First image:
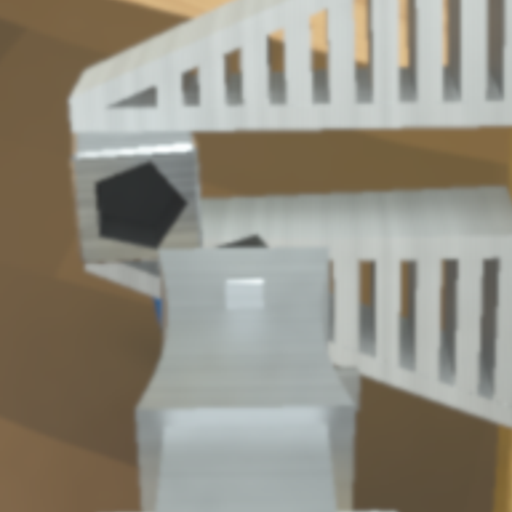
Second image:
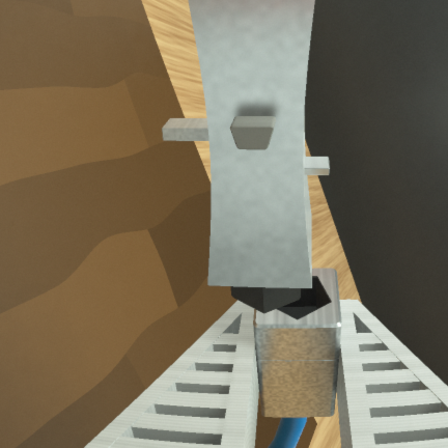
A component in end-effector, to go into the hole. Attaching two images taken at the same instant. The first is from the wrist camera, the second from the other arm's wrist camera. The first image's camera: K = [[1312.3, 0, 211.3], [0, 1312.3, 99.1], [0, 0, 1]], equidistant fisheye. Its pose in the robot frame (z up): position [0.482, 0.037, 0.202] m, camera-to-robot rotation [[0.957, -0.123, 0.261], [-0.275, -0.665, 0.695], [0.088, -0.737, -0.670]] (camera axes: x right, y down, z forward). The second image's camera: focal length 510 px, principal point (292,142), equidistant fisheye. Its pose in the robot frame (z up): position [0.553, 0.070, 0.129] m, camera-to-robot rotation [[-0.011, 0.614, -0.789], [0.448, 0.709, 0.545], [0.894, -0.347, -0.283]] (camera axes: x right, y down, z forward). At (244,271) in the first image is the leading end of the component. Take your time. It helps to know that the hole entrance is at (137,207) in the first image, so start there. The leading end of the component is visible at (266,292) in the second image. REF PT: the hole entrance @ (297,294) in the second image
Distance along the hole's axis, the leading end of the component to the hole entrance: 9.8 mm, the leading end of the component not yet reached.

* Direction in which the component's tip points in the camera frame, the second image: [0.00, 0.94, 0.35]
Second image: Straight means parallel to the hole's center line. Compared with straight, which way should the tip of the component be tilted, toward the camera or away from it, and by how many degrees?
Away from the camera, 6°
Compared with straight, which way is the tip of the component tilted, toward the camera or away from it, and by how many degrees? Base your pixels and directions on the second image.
Toward the camera, 6°
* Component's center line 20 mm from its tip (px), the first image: (245,367)
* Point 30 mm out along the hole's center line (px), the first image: (148,339)
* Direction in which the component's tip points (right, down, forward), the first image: [0.02, -0.29, 0.96]
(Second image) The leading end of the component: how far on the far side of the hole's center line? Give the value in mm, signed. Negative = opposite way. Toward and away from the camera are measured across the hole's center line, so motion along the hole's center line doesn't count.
-9.9
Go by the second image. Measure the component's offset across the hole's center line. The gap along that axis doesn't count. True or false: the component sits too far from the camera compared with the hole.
False
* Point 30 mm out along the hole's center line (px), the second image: (296,109)
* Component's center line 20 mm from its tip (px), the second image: (262,140)
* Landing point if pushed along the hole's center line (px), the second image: (269,344)
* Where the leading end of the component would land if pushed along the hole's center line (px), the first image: (234,232)
